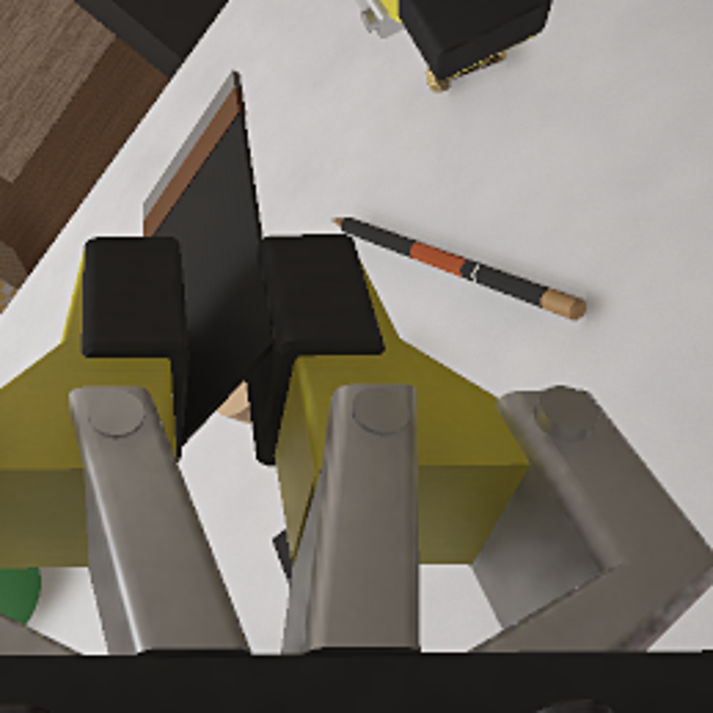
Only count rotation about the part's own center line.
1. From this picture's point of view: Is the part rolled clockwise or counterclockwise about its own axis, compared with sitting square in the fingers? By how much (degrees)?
27 degrees clockwise

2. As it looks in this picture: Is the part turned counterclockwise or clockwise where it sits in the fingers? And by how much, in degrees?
27 degrees clockwise
